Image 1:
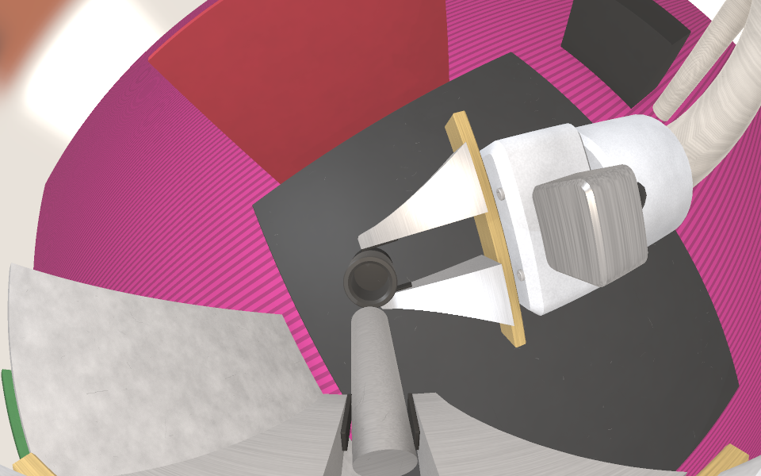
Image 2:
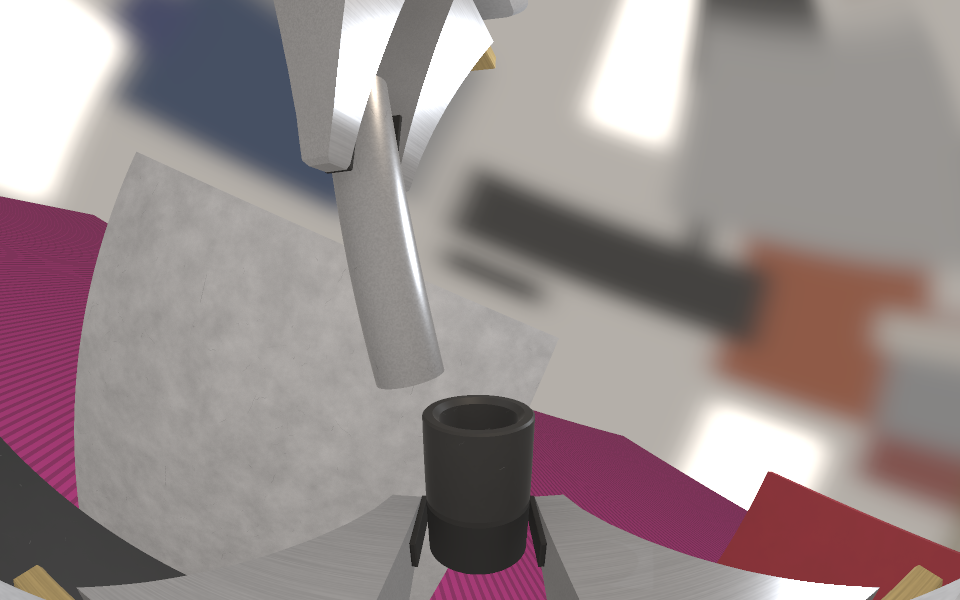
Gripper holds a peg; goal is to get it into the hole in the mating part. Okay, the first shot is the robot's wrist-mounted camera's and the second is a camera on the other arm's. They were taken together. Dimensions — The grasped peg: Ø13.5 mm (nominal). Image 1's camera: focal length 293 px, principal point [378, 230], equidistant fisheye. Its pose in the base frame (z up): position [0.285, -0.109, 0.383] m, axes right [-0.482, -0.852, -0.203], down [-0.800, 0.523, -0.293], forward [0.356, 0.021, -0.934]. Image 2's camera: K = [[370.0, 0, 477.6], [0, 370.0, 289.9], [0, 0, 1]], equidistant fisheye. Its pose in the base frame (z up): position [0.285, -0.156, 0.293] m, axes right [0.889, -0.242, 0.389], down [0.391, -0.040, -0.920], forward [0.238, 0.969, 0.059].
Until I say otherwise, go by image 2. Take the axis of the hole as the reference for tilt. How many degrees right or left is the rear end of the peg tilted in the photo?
12° left.
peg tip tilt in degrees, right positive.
12
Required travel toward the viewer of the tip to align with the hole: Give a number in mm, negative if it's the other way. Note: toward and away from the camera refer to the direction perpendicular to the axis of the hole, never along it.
5.5
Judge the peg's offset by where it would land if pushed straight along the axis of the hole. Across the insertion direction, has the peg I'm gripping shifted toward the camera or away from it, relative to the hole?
It has shifted away from the camera.
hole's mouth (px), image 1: [370, 283]
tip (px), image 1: [369, 322]
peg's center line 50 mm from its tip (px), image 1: [381, 433]
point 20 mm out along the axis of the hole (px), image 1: [368, 297]
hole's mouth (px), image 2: [478, 411]
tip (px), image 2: [410, 377]
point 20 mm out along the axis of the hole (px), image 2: [479, 302]
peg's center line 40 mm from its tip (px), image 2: [367, 173]
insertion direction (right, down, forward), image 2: [0.00, 1.00, 0.04]
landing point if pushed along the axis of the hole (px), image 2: [411, 402]
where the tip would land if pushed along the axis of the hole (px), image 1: [370, 317]
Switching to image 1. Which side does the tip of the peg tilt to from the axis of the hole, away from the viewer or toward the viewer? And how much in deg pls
toward, 11°
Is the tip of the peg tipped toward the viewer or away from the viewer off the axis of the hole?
toward
